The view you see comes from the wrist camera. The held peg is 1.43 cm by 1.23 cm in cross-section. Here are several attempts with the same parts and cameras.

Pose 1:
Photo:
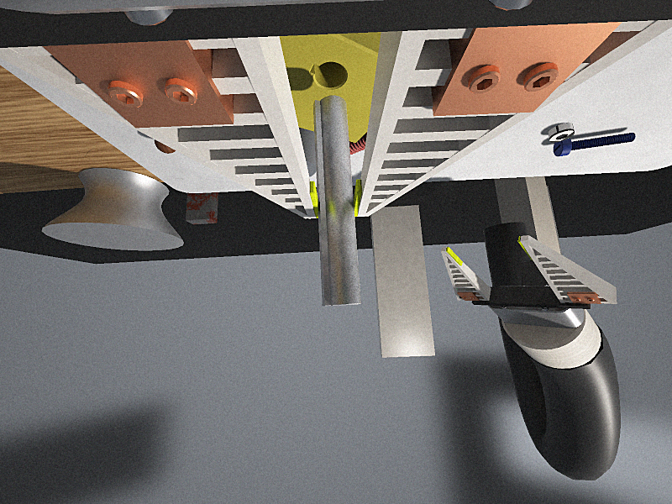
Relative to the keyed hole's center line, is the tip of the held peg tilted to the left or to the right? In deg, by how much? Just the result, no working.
1° left
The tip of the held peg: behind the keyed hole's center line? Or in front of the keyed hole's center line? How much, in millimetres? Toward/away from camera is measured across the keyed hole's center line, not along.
2.0 mm behind
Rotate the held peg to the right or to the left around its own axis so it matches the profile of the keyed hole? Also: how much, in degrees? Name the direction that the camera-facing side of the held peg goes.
9° right
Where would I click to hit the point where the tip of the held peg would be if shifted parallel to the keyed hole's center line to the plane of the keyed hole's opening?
[330, 80]

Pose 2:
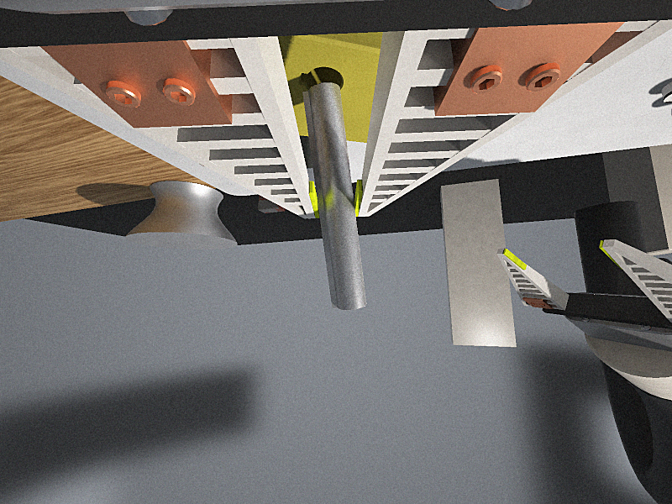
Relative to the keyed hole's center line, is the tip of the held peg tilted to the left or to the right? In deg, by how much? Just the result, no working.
7° left
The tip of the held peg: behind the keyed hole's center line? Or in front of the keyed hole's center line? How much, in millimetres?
0.5 mm behind
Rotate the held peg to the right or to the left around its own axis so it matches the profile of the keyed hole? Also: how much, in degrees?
14° right
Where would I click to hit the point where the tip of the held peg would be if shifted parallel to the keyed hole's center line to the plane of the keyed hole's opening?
[323, 83]

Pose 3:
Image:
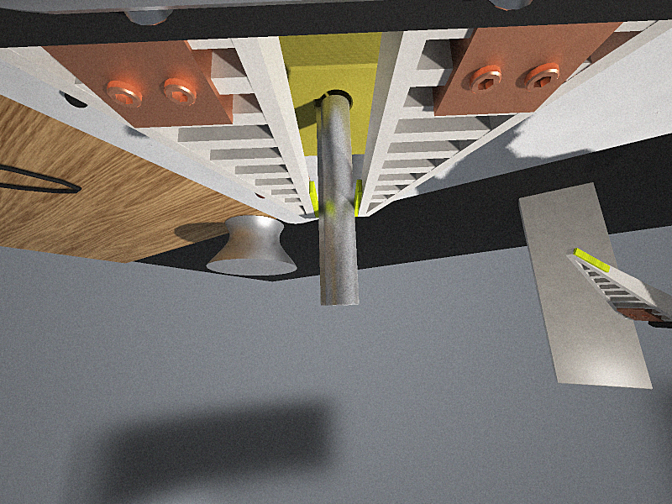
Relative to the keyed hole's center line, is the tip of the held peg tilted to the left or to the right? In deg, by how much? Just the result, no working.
0°
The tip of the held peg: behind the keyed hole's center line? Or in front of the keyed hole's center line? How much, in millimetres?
0.3 mm behind
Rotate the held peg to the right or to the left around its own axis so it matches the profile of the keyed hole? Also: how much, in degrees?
18° right
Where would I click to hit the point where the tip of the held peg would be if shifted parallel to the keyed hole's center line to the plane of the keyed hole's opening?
[334, 104]

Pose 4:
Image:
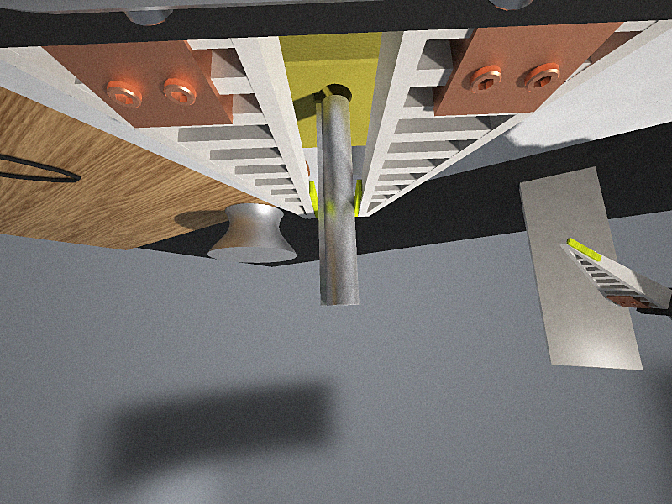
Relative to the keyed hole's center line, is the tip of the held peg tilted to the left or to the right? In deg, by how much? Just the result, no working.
0°
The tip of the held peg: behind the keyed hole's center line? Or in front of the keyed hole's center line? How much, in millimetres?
0.0 mm
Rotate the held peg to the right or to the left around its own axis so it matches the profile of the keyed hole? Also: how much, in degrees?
0°
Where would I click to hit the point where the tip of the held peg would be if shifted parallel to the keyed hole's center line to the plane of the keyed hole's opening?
[334, 97]
